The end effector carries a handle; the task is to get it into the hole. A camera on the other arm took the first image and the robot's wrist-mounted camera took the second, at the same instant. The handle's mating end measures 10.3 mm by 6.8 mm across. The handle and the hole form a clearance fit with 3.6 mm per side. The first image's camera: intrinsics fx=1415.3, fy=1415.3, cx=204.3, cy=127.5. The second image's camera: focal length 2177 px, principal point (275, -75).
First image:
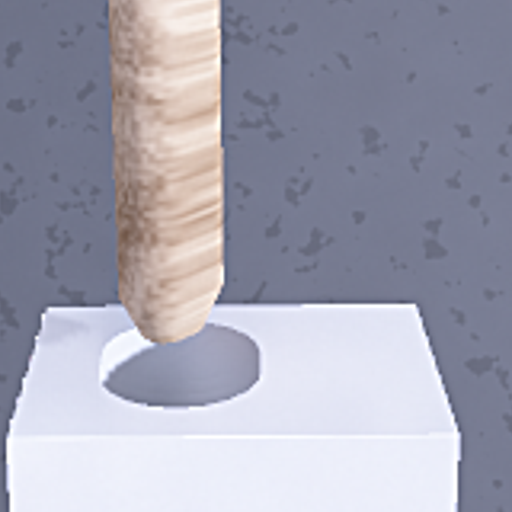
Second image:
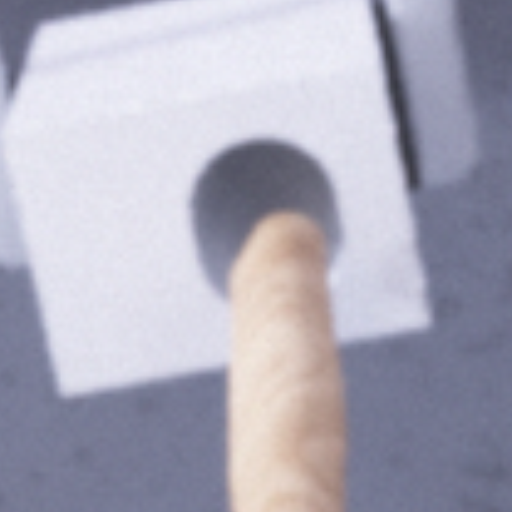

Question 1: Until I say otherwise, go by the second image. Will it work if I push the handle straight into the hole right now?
Not yet. Roll the handle 41° anticlockwise, as seen from its tail end. Then guide it straight in.
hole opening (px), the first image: (180, 361)
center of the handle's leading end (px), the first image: (172, 329)
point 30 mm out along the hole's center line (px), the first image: (173, 26)
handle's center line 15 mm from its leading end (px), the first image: (168, 168)
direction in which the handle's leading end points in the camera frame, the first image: [0.02, 0.96, 0.27]
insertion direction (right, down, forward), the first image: [0.01, 0.96, 0.27]
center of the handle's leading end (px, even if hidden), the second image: (278, 250)
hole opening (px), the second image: (267, 227)
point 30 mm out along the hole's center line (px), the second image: (271, 355)
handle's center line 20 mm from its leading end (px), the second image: (282, 335)
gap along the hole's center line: 0.0023 m
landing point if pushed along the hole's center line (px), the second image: (277, 241)
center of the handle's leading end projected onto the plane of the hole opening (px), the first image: (172, 354)
